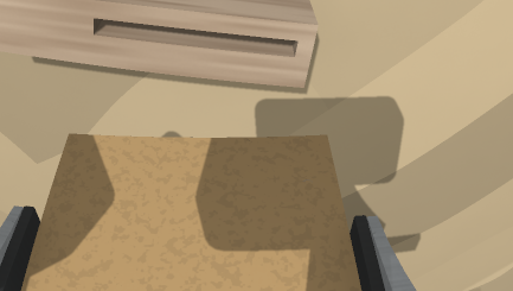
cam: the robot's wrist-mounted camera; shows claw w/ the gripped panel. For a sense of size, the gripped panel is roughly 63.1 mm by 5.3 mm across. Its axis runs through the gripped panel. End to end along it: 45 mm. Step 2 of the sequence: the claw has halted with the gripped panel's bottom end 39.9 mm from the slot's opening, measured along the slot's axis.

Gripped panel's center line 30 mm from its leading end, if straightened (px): [186, 244]
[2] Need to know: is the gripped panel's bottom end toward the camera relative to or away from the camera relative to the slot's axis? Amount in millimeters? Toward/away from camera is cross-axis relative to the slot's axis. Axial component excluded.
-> Away, 6.7 mm
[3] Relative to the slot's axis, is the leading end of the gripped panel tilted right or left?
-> Left
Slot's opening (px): [194, 38]
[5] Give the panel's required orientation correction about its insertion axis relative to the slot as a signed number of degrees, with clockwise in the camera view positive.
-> 7°
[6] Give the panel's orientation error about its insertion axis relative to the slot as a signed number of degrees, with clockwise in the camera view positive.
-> -7°
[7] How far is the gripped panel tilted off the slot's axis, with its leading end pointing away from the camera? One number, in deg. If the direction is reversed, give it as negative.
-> -5
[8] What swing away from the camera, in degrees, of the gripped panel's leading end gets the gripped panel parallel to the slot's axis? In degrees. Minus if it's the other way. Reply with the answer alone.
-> 5
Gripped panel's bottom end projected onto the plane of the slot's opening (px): [205, 58]
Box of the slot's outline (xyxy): [93, 18, 298, 57]
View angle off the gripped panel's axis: 47°
